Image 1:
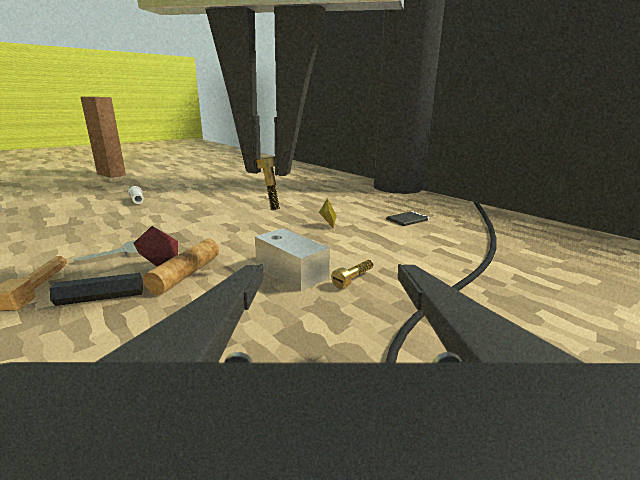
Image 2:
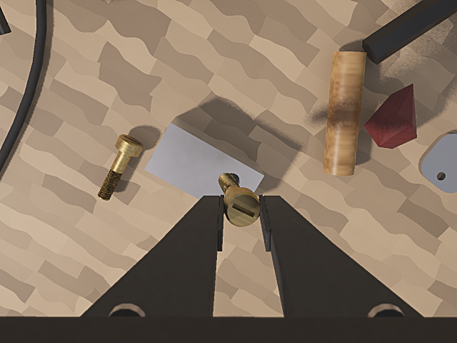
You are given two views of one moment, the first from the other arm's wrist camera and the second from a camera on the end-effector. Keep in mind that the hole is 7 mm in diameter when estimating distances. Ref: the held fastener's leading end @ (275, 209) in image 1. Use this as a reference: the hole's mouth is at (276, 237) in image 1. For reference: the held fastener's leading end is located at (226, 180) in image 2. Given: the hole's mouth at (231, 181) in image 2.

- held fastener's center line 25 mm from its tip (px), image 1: (267, 166)
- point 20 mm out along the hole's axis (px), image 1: (275, 206)
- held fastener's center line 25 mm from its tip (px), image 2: (240, 204)
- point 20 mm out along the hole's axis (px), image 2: (232, 195)
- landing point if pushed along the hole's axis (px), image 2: (225, 167)
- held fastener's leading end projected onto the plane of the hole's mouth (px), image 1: (276, 241)

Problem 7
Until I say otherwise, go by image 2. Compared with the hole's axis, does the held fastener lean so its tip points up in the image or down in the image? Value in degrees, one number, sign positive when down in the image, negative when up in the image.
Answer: -3

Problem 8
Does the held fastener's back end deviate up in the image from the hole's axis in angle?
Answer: no

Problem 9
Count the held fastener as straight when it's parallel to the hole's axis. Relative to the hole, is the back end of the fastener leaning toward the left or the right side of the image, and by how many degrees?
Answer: Toward the right side, 10 degrees

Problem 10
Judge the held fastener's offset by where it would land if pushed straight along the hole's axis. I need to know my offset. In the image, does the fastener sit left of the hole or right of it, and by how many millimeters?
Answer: Left of it, 2 mm

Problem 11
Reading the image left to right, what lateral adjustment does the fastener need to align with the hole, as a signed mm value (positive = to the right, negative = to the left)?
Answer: +2 mm

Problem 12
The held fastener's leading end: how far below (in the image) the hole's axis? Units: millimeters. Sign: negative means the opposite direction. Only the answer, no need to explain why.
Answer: -6

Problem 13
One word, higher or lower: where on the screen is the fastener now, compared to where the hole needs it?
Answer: higher
